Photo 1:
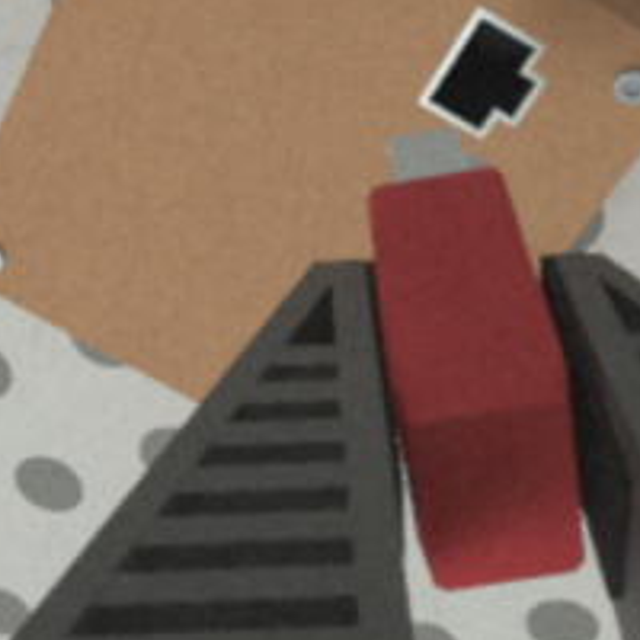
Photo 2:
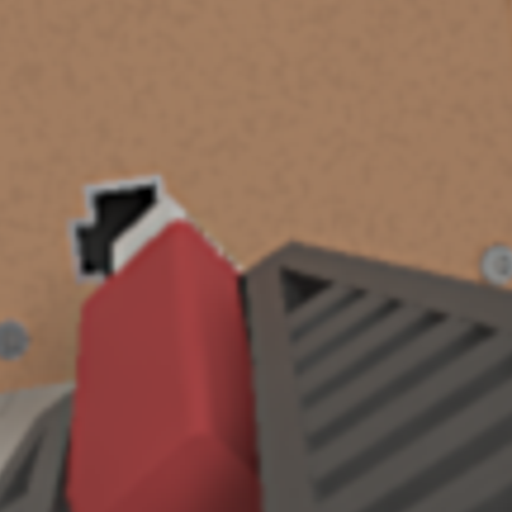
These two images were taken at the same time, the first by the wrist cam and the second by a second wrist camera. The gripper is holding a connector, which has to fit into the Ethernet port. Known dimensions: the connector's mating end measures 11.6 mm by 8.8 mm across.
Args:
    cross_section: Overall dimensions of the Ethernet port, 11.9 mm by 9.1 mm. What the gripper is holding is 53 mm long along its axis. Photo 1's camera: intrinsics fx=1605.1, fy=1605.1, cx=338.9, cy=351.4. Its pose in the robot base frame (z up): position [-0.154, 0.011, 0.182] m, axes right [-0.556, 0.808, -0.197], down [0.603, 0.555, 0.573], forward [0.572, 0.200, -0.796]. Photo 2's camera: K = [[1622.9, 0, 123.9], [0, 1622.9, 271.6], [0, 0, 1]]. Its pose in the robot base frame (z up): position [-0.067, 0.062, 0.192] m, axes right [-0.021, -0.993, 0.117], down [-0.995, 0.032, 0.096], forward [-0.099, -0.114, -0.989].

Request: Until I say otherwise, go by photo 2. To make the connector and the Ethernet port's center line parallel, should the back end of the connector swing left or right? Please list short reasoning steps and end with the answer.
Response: Tip at (185, 263)
30 mm back along its center line: (200, 398)
If it were straight, that would be at (250, 301)
The difference has a component of 47.0 px left
At about 13.77 px/mm, that's 47.0 / 13.77 = 3.4 mm
Its back end leans asin(3.4 / 30) = 7° that way, so its tip points right
Answer: right
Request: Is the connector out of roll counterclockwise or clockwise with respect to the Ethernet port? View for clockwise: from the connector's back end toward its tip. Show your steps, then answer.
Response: Across its tip, its midline runs from (150, 296) to (221, 230)
Matched to the Ethernet port, that would run from (137, 269) to (234, 257)
So it's rolled about 38° counterclockwise
Answer: counterclockwise
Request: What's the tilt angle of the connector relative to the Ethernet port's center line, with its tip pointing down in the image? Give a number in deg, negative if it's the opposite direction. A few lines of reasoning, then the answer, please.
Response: Tip at (185, 263)
30 mm back along its center line: (200, 398)
If it were straight, that would be at (250, 301)
The difference has a component of 97.8 px down in the image
At about 13.84 px/mm, that's 97.8 / 13.84 = 7.1 mm
Its back end leans asin(7.1 / 30) = 14° that way, so its tip points up in the image
Answer: -14
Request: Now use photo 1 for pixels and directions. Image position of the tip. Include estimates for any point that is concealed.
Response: (430, 187)
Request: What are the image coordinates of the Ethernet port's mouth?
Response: (480, 75)
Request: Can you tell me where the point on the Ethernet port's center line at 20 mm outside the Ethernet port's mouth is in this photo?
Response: (455, 163)
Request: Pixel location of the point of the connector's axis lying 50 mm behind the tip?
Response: (492, 472)
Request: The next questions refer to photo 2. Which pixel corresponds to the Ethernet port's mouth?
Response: (131, 243)
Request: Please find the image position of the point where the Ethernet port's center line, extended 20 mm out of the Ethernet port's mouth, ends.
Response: (157, 260)
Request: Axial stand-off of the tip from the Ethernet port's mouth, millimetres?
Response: 26.5 mm
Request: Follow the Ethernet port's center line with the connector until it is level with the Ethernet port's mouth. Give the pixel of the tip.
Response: (147, 240)
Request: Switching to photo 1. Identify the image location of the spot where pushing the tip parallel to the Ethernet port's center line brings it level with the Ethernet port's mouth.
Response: (467, 67)
